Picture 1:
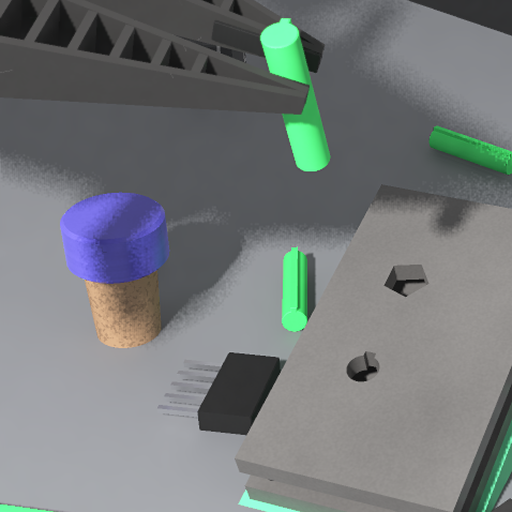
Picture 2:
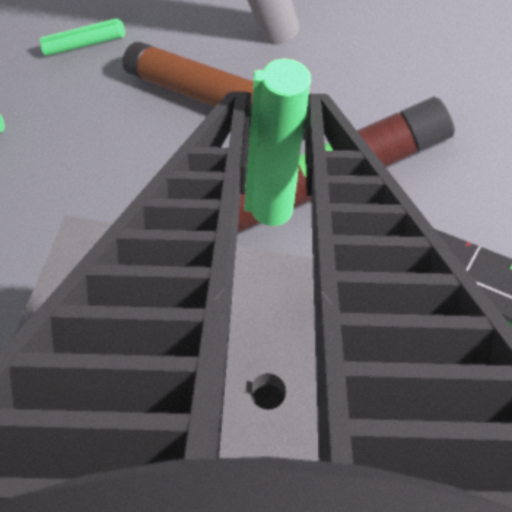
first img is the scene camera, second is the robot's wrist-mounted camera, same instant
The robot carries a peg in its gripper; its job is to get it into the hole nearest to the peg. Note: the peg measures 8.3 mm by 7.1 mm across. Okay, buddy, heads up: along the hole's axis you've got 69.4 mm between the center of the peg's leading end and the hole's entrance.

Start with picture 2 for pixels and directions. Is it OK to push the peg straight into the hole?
Not yet. Tilt the peg's tail end 3° to the left, pivoting on its tip. Roll it 9° clockwise, as seen from its tail end. Then slide it straight in.
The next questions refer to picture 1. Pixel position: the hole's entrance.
[362, 368]
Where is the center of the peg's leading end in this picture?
[313, 159]
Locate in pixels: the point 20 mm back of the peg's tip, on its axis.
[293, 87]
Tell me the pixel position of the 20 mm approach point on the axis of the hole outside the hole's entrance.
[350, 315]
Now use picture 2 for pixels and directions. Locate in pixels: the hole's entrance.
[268, 391]
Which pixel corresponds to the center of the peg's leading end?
[271, 208]
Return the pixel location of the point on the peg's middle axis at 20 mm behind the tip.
[279, 134]
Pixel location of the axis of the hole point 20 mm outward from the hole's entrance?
[269, 347]
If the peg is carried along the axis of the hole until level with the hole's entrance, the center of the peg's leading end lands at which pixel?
[267, 392]
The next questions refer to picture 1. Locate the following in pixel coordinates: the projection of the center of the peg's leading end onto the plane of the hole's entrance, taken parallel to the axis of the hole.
[362, 368]
